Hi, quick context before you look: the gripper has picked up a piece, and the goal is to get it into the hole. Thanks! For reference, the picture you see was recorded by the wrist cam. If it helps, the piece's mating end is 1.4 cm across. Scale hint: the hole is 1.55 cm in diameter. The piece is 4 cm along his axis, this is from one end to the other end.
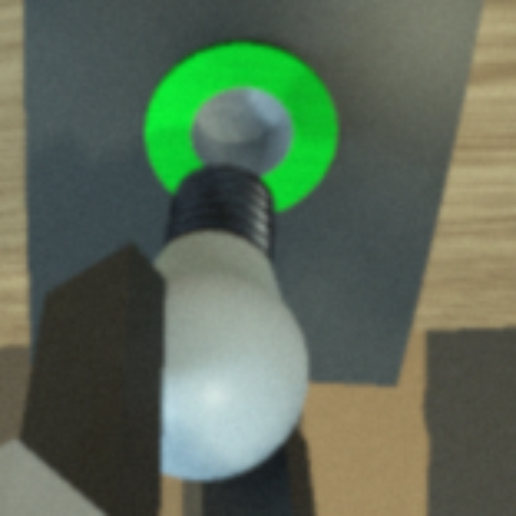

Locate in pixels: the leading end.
(224,203)

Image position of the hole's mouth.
(241,135)

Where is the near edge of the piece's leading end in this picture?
(218,161)

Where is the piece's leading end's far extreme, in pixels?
(229,242)

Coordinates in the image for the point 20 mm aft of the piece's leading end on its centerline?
(208,312)

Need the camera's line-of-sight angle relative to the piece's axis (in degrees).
39

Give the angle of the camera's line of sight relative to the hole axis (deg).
24

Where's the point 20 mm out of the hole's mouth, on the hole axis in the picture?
(248,196)

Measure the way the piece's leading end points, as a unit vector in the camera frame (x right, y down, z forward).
[0.12, -0.74, 0.66]

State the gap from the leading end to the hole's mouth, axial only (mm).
23.8

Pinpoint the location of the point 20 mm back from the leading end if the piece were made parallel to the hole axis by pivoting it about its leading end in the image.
(229,287)

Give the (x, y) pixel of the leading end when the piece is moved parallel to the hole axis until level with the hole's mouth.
(219,129)

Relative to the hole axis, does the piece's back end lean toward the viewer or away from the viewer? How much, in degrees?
10° away

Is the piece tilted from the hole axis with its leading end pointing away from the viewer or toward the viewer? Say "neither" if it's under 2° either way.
Toward

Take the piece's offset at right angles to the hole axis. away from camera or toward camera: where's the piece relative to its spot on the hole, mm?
toward camera, 1.3 mm

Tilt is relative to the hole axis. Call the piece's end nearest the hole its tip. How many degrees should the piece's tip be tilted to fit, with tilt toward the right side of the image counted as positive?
-8°

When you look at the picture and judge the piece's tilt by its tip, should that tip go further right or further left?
The tip should go further left.

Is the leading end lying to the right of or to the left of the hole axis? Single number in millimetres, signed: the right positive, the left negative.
-3.3
